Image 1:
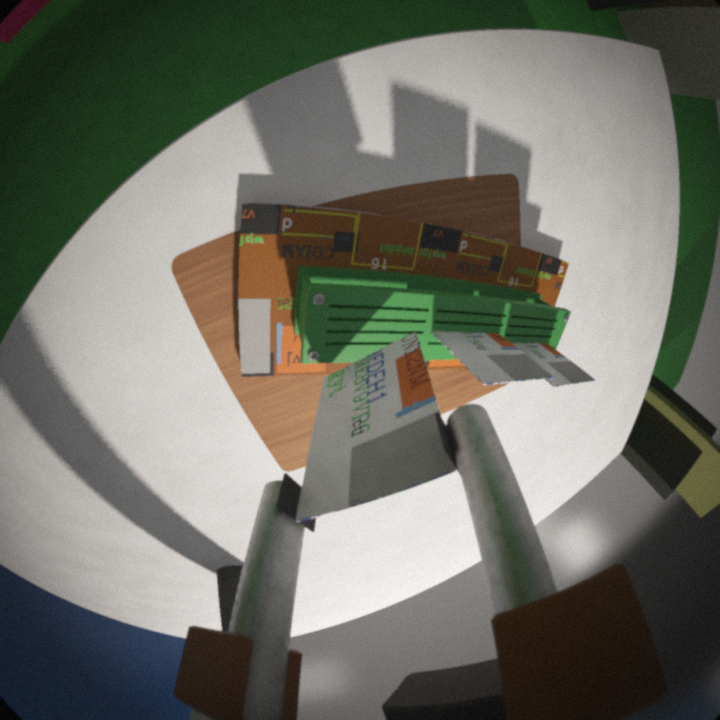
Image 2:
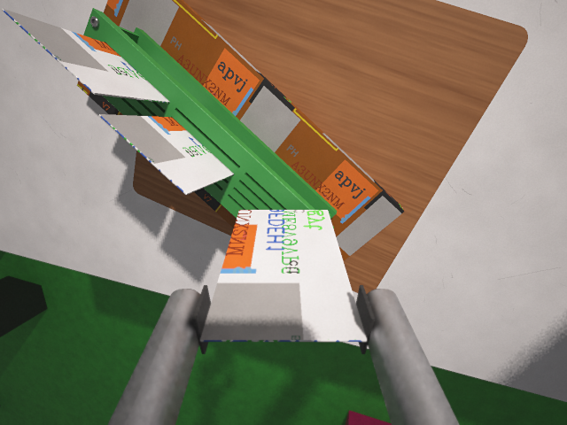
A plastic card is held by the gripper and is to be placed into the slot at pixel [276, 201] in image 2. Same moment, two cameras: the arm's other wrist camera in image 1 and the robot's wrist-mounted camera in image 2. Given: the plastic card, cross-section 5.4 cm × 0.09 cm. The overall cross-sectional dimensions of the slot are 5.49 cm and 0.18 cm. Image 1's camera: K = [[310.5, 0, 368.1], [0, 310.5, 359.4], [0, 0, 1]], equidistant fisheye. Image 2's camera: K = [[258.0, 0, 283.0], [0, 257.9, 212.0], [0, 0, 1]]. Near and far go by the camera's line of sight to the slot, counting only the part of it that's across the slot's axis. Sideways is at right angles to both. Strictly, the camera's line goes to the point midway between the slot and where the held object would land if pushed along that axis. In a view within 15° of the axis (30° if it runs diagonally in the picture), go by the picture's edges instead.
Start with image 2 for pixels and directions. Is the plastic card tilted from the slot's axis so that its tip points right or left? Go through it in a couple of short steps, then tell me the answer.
Tip at x=283, y=210
50 mm back along its center line: x=283, y=265
If it were straight, that would be at x=255, y=245
The difference has a component of 26.5 px right
At about 2.19 px/mm, that's 26.5 / 2.19 = 12.1 mm
Its tail end leans asin(12.1 / 50) = 14° that way, so its tip points left
Answer: Left
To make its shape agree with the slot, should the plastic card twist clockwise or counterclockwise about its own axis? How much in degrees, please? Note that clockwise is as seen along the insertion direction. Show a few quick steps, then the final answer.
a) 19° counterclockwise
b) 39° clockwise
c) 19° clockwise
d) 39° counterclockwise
Across its tip, its midline runs from x=241, y=210 to x=325, y=210
Matched to the slot, that would run from x=249, y=185 to x=314, y=232
So it's rolled about 39° counterclockwise
Answer: b
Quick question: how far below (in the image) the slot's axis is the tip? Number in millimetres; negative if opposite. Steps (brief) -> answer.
Tip at x=283, y=210, slot at x=276, y=201
Gap along the axis ≈ 8.5 mm
Pushed straight in, it lands at x=286, y=206
Its miss has a component of 3.5 px toward the bottom of the picture
Scale that way ≈ 1.48 px/mm
Offset = 3.5 / 1.48 = 2.4 mm
Answer: 2.4
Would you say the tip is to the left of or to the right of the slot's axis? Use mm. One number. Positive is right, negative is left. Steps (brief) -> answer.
Tip at x=283, y=210, slot at x=276, y=201
Gap along the axis ≈ 8.5 mm
Pushed straight in, it lands at x=286, y=206
Its miss has a component of 10.1 px right
Scale that way ≈ 1.51 px/mm
Offset = 10.1 / 1.51 = 6.7 mm
Answer: 6.7
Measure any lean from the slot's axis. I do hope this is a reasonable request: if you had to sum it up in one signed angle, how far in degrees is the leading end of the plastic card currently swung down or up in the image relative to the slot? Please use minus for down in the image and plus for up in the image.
+11°
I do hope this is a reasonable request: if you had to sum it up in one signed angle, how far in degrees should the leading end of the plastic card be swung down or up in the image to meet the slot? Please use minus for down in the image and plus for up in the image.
-11°
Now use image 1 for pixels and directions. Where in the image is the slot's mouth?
x=375, y=343
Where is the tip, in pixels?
x=368, y=355
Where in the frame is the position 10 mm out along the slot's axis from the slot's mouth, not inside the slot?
x=382, y=352
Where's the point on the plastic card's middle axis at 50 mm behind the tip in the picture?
x=368, y=421
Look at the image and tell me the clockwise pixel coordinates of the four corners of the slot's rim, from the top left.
x=326, y=342, x=419, y=341, x=419, y=344, x=325, y=345
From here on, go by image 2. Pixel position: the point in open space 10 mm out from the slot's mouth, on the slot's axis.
x=272, y=206
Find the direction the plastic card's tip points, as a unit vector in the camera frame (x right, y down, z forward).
[0.00, -0.50, 0.86]
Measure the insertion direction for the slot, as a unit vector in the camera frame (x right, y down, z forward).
[0.25, -0.31, 0.92]
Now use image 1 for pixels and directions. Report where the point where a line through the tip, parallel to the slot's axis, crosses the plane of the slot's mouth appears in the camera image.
x=363, y=347
